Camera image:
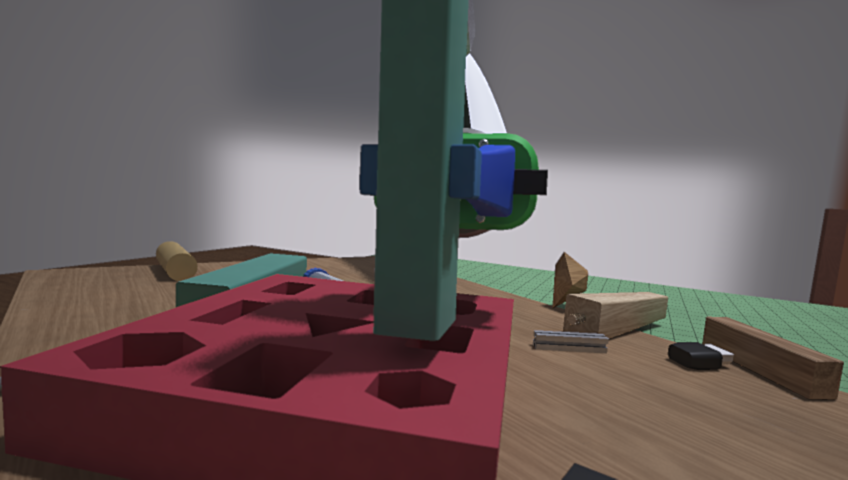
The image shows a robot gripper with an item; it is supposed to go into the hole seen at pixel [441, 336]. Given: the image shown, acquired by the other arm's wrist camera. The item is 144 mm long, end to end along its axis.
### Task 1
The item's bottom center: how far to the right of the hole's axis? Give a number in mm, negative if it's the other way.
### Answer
-11.3

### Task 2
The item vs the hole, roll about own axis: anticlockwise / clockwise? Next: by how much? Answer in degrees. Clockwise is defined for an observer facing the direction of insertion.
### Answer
3° clockwise

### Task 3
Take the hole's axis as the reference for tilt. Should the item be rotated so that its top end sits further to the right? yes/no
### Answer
yes

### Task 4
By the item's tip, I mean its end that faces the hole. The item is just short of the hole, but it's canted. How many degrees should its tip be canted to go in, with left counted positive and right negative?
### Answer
+2°

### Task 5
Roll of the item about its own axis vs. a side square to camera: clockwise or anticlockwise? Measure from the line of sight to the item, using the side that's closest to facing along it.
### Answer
clockwise

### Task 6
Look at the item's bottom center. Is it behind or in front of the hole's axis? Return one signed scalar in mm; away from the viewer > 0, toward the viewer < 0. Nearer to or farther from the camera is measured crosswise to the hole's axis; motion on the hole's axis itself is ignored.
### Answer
-18.5

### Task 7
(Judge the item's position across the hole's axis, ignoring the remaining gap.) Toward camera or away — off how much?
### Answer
18.5 mm toward the camera.

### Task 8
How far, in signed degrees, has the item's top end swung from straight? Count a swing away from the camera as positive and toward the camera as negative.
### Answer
+2°

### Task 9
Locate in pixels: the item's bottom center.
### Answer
[416, 325]

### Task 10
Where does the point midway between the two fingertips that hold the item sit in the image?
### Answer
[415, 170]

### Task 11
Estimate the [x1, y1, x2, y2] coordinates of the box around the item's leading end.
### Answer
[370, 313, 456, 341]

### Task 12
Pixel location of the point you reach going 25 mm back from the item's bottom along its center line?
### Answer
[418, 268]

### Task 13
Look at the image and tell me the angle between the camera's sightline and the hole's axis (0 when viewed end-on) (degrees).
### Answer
72

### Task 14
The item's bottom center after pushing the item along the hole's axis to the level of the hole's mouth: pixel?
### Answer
[415, 348]

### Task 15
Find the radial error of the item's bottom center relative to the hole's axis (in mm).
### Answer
21.6
